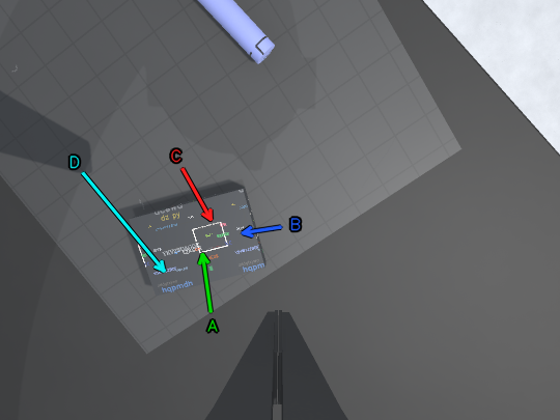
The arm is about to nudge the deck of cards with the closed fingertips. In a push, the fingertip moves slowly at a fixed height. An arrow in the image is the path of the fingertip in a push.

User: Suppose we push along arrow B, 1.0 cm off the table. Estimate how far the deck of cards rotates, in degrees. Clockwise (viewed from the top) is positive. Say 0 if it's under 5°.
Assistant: 0
